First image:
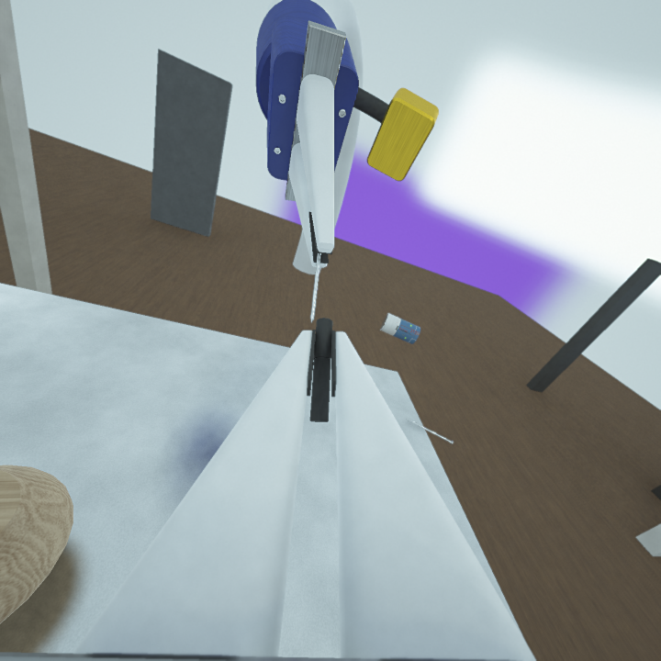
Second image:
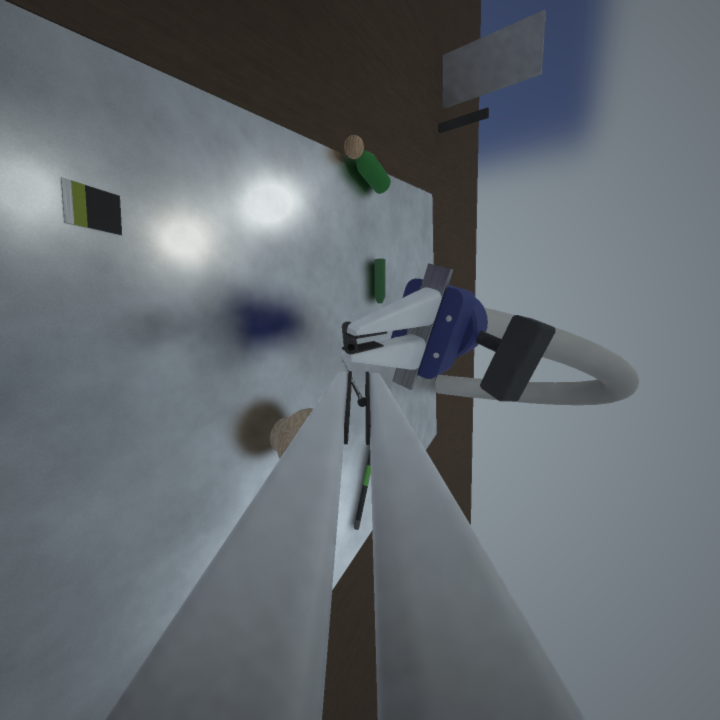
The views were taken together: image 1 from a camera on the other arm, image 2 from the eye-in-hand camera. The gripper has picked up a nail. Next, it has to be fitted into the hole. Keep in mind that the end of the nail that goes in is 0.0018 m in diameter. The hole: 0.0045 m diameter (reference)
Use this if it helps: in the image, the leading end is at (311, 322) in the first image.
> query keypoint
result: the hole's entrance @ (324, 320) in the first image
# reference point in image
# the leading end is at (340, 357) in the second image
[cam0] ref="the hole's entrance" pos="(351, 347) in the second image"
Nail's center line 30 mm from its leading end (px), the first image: (317, 270)
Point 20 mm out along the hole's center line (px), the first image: (326, 286)
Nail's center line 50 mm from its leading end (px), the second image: (359, 395)
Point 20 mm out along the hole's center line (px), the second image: (353, 359)
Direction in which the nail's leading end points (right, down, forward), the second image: [-0.22, -0.33, 0.92]
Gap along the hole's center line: 0.7 mm
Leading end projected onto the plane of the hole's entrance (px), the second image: (340, 357)
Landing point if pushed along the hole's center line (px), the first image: (311, 323)
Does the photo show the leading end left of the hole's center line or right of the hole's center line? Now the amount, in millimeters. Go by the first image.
Left, 6.5 mm
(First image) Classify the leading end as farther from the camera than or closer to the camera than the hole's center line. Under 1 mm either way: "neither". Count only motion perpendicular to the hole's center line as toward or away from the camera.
Farther
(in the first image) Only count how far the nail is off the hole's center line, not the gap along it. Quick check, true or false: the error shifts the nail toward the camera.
False
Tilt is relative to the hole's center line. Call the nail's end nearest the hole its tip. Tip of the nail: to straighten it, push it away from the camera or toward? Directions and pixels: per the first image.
Toward
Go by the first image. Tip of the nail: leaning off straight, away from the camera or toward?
Away
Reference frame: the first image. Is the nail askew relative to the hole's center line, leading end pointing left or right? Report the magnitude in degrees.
Left, 2 degrees
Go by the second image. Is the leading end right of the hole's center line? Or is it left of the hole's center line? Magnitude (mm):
Left, 6.4 mm
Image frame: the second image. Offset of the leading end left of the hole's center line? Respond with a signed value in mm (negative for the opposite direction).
6.4
